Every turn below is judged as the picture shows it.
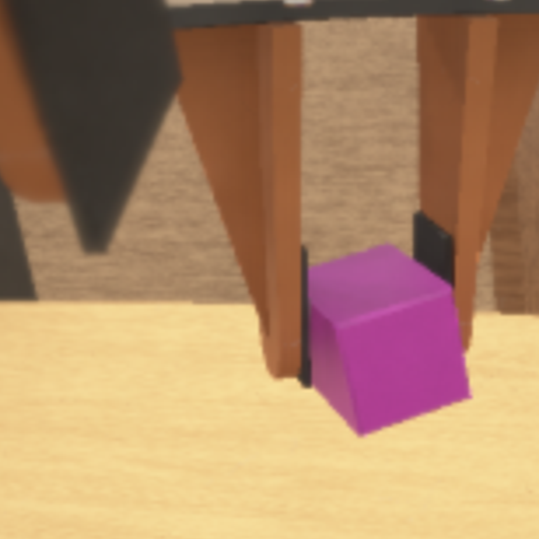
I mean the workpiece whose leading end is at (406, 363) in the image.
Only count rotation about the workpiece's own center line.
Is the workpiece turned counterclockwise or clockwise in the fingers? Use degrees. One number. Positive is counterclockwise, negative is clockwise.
+11
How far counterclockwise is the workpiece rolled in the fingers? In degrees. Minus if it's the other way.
+11
